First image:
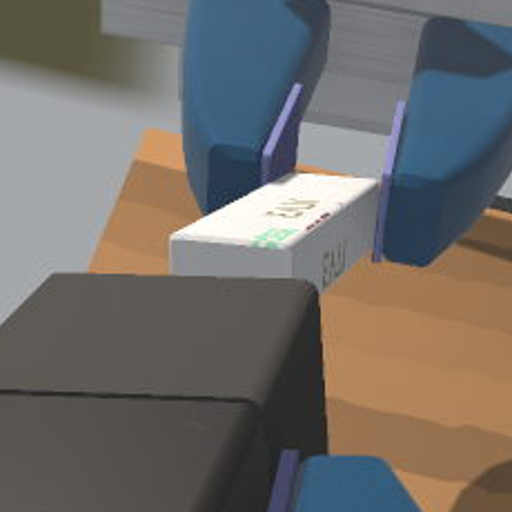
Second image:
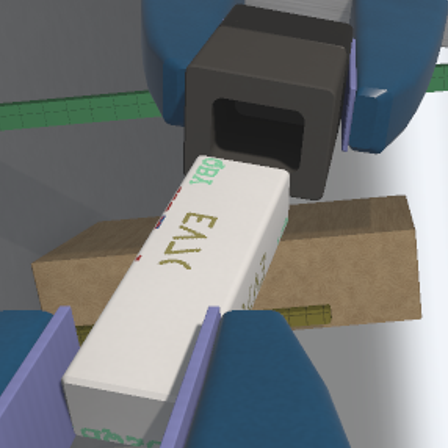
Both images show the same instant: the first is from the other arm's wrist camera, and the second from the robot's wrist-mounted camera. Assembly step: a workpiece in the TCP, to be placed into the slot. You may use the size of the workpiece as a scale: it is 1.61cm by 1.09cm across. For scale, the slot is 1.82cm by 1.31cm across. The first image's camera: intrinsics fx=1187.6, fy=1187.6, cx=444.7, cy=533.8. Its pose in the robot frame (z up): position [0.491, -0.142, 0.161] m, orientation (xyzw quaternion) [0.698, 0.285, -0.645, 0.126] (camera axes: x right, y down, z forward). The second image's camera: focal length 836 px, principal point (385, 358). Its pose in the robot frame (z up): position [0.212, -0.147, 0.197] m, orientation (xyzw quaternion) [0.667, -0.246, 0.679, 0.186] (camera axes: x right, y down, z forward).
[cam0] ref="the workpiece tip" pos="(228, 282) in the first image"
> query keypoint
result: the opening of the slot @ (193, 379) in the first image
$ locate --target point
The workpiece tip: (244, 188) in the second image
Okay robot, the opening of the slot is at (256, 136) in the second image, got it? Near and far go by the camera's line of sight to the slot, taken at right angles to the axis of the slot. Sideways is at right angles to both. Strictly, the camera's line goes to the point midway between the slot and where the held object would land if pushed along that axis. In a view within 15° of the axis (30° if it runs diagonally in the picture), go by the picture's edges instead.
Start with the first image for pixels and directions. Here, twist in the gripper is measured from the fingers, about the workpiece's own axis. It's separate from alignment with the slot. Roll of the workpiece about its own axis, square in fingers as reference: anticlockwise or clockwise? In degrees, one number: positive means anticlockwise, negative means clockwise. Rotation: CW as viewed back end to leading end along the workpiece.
-6
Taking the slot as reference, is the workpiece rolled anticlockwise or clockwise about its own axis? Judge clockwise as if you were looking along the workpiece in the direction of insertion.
anticlockwise
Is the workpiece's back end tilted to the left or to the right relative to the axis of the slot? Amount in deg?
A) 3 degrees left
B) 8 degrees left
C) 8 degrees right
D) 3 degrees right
C
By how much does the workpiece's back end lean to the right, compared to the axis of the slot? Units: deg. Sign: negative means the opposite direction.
8
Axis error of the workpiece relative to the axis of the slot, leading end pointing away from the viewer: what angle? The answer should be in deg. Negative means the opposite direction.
-4
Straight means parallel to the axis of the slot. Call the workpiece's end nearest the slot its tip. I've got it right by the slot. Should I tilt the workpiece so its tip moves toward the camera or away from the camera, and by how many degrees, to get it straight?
Tip away from the camera, 4°
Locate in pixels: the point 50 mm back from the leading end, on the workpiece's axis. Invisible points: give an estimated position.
(325, 213)
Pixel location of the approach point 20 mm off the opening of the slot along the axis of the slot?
(234, 309)
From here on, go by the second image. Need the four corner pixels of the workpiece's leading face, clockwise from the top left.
(201, 156), (287, 171), (285, 219), (203, 204)
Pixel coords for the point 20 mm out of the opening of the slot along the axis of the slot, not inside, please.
(238, 177)
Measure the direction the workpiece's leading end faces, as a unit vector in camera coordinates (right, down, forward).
[0.14, -0.67, 0.72]
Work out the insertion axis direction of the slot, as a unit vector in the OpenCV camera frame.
[0.04, -0.59, 0.81]
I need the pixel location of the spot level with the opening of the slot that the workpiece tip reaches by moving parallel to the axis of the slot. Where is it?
(267, 133)
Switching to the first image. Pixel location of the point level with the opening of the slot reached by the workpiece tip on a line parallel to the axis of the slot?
(173, 369)
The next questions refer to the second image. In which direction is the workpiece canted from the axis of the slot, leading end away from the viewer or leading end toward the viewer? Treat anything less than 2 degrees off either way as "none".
toward
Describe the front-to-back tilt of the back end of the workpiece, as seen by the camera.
Leaning away from the camera
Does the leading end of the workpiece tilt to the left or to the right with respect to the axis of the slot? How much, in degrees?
right, 2 degrees
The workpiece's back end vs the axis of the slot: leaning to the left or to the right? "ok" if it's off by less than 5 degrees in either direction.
ok
